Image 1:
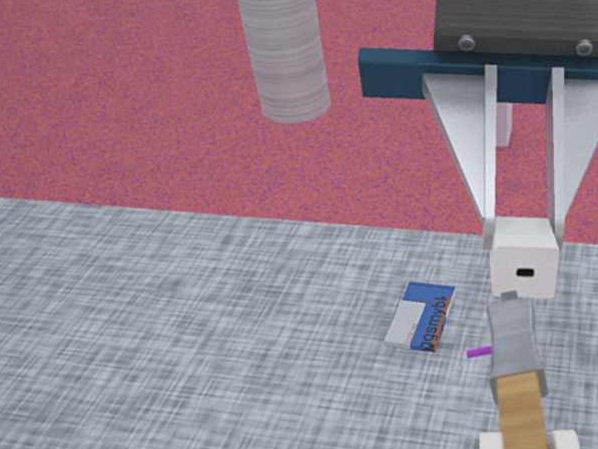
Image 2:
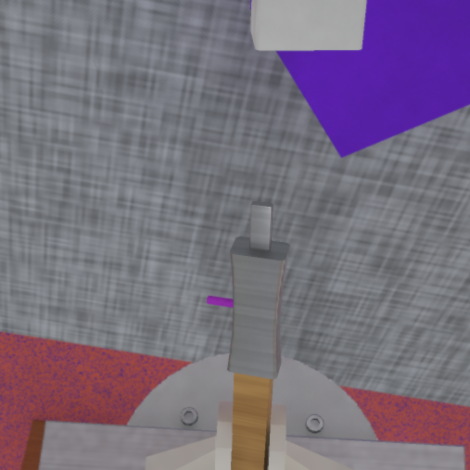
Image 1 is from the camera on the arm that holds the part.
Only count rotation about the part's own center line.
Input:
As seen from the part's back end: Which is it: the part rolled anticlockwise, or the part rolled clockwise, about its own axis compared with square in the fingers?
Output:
Anticlockwise
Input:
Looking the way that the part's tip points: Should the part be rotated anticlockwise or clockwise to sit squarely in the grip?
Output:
Clockwise
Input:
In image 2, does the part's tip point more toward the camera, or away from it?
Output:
Toward
